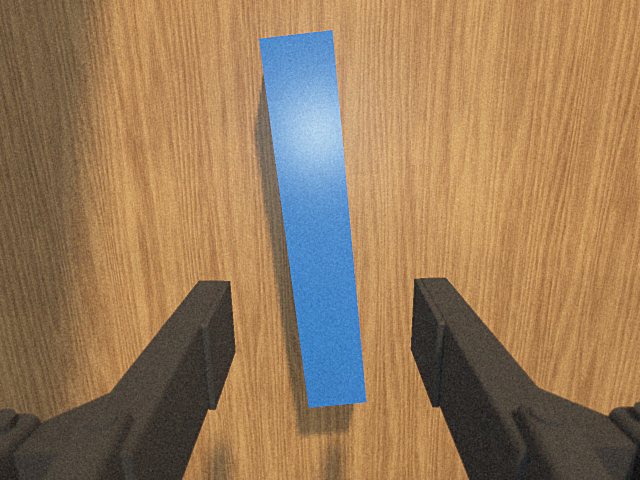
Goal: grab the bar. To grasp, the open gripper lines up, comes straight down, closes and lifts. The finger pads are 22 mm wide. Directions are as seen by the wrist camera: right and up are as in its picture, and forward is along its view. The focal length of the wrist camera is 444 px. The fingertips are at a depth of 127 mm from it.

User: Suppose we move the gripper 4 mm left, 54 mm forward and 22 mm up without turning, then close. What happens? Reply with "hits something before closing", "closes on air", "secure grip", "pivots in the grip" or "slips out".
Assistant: closes on air

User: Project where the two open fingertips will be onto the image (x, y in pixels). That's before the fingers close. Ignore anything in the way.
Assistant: (249, 239) and (374, 237)

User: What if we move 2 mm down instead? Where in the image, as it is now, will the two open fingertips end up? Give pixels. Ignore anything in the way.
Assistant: (233, 323) and (412, 321)

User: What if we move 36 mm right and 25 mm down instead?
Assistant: (359, 403) and (538, 401)

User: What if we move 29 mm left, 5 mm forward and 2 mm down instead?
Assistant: (139, 320) and (311, 318)

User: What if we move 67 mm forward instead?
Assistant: (263, 290) and (380, 288)

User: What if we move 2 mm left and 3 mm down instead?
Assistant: (227, 325) and (406, 323)

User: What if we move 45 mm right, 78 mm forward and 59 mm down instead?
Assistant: (363, 414) and (474, 413)

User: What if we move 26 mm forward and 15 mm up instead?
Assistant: (248, 260) and (396, 258)
